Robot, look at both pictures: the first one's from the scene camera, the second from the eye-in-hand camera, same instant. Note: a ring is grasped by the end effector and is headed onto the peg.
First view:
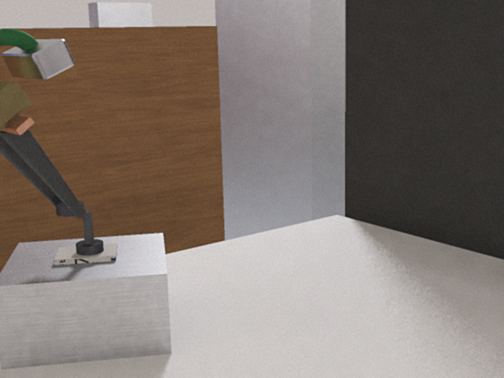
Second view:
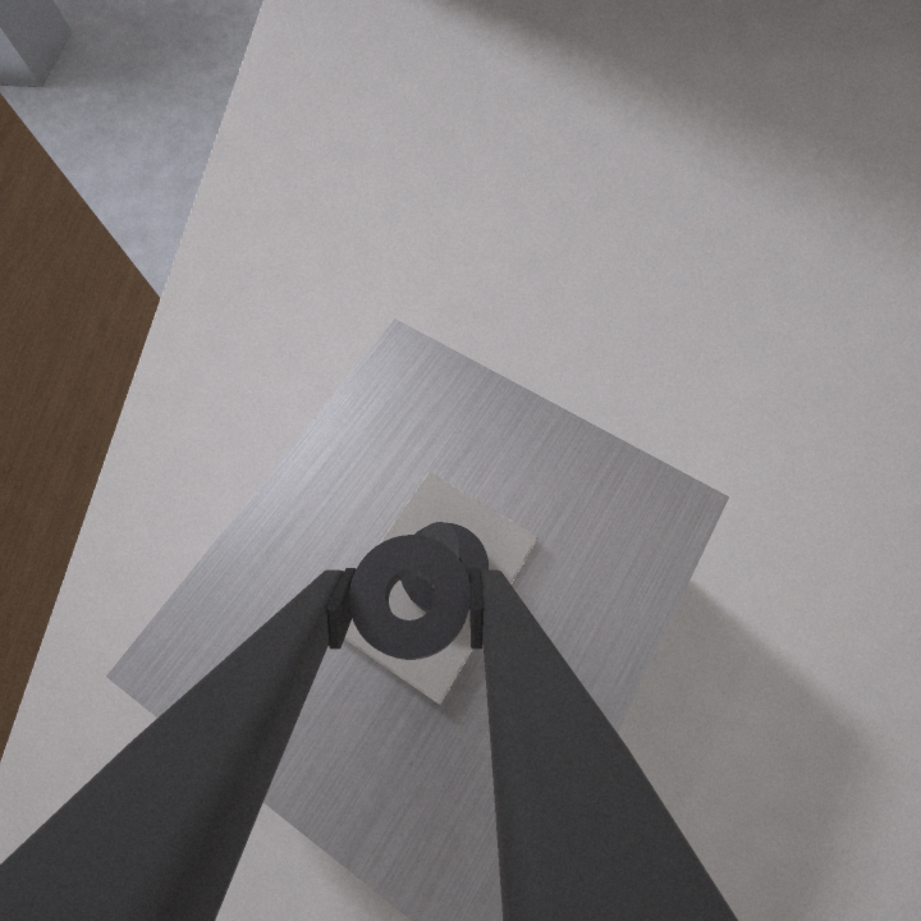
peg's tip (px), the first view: [87, 211]
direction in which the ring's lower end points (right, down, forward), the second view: [-0.02, 0.36, 0.93]
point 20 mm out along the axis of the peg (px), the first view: [85, 191]
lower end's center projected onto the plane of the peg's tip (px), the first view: [70, 213]
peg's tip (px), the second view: [439, 540]
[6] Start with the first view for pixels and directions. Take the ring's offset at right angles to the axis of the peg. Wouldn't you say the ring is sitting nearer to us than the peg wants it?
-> Yes
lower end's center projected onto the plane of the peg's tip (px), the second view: [412, 600]
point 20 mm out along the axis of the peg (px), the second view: [434, 515]
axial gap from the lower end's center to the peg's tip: 0.6 mm
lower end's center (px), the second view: [412, 599]
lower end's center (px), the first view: [70, 213]
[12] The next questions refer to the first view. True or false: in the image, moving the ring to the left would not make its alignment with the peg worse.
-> False
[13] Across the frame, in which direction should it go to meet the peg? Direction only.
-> right
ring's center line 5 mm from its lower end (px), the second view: [411, 596]
